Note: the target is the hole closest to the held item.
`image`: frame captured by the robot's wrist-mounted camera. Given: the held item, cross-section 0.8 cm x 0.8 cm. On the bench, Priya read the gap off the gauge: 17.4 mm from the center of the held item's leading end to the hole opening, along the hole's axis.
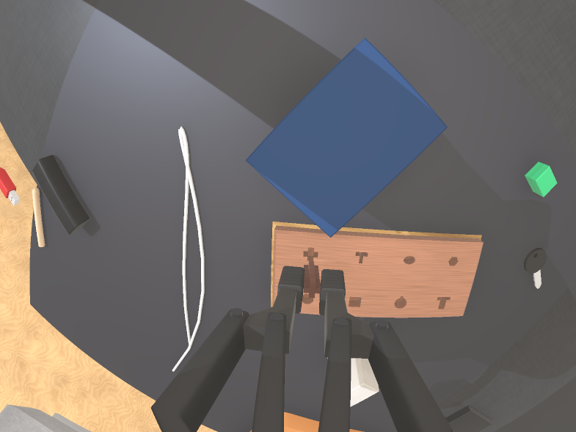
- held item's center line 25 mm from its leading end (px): (312, 289)
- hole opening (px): (310, 254)
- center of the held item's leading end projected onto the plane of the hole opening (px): (312, 255)
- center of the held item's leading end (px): (310, 267)
